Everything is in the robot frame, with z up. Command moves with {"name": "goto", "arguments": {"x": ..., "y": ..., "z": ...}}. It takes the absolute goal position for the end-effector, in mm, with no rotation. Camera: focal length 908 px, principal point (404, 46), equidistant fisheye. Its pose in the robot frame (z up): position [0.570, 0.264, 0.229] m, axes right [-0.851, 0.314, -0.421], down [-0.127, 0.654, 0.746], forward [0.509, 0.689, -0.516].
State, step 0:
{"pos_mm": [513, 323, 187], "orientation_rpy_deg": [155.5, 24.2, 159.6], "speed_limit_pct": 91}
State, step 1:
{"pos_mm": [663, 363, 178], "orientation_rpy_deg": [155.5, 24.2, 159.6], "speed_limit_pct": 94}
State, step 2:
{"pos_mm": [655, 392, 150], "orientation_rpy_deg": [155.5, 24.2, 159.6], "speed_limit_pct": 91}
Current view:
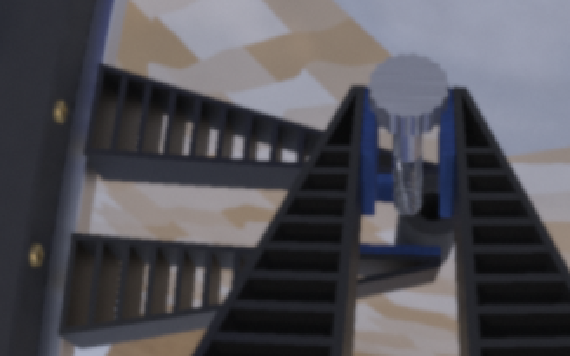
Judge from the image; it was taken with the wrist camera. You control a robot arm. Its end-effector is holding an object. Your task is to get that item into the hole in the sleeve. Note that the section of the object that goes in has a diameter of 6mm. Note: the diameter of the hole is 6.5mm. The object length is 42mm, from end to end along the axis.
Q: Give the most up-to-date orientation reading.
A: [155.5, 24.2, 159.6]

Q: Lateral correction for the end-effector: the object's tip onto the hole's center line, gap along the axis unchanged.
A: {"name": "goto", "arguments": {"x": 651, "y": 394, "z": 147}}

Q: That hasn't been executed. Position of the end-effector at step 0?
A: [513, 323, 187]
